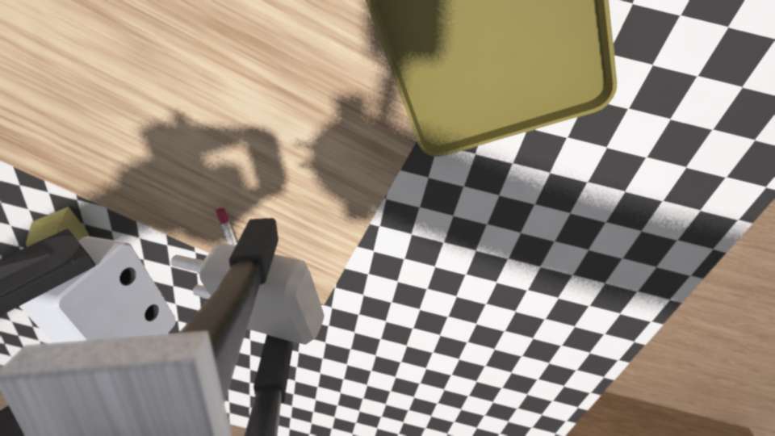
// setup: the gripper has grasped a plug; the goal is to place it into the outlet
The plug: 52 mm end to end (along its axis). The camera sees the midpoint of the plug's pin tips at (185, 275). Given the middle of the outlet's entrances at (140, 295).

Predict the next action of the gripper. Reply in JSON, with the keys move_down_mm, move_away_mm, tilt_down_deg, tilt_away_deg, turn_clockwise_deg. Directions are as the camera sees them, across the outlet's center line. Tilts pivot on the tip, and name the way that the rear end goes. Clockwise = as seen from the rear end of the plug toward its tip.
{"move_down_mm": 9.8, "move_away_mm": -6.7, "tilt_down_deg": -3, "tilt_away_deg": -4, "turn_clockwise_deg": 9}

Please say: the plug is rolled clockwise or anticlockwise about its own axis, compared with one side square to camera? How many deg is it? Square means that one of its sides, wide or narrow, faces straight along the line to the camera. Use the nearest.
26.6° clockwise

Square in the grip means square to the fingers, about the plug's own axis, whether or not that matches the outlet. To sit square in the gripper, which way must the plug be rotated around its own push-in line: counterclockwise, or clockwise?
It must be rotated clockwise, by 23.0 degrees.

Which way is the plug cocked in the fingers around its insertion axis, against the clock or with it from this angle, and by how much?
Against the clock, 23.0°
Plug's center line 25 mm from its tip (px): (243, 289)
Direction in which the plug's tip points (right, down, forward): [-0.96, -0.17, 0.24]
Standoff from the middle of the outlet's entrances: 10.4 mm
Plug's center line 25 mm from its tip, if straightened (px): (242, 285)
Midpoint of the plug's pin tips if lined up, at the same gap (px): (163, 300)
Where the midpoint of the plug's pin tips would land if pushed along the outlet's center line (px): (163, 271)
